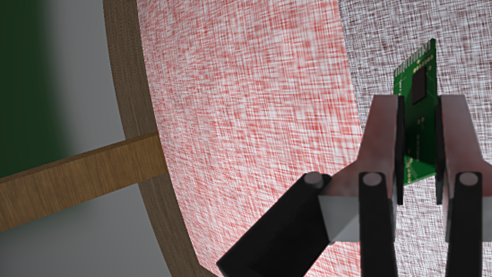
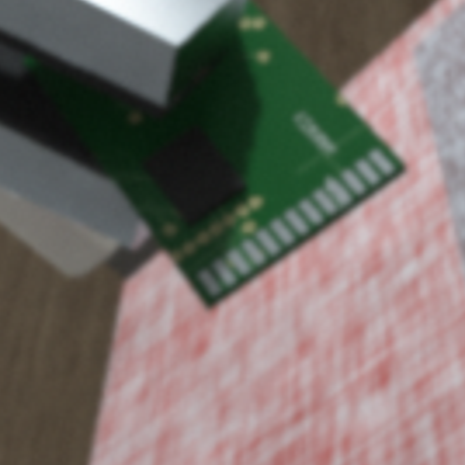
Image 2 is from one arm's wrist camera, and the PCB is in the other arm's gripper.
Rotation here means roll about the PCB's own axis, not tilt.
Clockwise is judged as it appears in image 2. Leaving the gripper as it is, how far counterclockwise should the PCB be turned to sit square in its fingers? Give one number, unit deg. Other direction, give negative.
-32
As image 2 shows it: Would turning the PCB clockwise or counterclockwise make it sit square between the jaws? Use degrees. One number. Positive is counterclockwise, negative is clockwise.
-32
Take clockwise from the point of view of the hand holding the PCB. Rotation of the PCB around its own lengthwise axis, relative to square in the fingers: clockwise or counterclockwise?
Clockwise
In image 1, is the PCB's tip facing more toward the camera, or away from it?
Away
